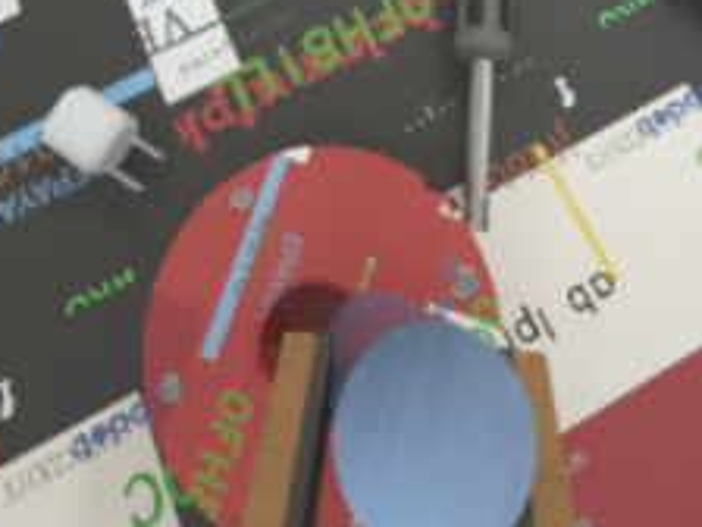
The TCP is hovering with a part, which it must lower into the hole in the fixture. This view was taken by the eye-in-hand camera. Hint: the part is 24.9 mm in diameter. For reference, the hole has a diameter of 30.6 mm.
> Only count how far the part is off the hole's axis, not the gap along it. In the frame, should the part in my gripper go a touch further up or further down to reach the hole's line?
down
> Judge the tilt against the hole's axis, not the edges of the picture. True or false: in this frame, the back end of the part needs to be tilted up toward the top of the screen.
False
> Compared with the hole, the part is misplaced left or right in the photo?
Right
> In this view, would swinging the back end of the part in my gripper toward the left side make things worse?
No
